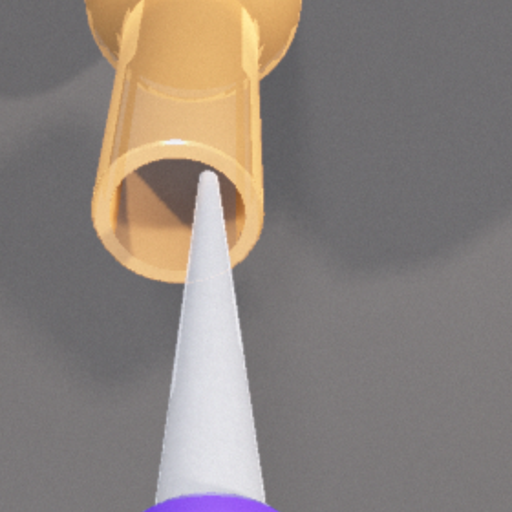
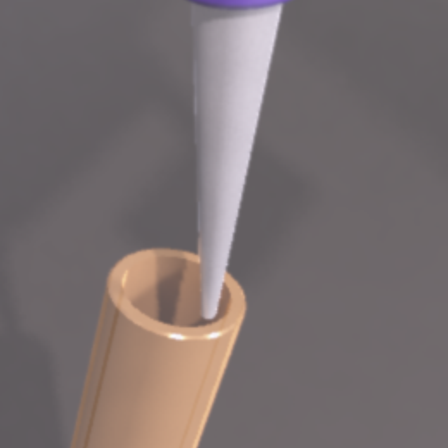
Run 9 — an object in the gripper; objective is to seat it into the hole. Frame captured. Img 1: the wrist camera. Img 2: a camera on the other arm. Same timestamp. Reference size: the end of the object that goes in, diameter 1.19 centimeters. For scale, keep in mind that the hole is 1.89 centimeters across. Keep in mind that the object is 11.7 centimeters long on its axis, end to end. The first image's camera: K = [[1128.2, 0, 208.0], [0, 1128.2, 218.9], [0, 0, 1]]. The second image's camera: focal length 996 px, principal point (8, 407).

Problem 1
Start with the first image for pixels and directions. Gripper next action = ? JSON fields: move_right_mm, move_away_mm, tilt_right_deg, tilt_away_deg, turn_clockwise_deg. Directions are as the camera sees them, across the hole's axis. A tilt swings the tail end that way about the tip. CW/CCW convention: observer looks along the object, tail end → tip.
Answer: {"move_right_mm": -3.9, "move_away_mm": 7.5, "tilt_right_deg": -2, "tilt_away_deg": -10, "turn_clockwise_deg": 0}
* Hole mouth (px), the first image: (177, 216)
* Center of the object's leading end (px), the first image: (208, 177)
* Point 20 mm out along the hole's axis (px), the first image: (170, 306)
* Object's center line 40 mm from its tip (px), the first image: (209, 426)
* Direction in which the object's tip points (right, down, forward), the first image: [0.00, -0.70, 0.71]
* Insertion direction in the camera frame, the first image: [0.02, -0.56, 0.83]
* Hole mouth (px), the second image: (177, 290)
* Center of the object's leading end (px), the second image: (208, 314)
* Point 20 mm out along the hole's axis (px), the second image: (205, 192)
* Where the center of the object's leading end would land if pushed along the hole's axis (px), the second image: (206, 321)
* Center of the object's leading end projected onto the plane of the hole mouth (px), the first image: (208, 171)

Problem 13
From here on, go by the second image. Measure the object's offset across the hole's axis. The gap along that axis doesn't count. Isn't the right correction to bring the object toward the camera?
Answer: No

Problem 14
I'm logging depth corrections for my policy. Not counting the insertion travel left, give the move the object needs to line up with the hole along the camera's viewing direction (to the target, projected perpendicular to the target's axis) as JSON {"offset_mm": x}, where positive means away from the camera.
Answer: {"offset_mm": 5.8}

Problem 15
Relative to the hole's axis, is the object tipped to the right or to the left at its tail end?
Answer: Left

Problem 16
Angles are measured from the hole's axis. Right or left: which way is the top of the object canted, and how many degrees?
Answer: Left, 10 degrees
